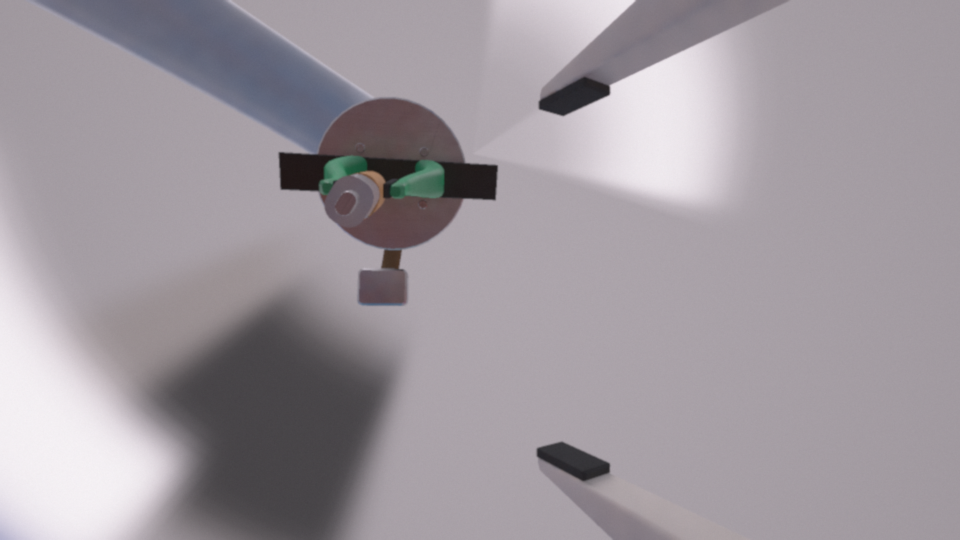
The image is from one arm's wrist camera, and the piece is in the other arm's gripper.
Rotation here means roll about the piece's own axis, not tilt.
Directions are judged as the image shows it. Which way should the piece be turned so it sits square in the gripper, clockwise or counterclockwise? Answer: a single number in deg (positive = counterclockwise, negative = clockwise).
31
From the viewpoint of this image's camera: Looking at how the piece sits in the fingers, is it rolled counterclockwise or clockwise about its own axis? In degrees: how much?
31° clockwise
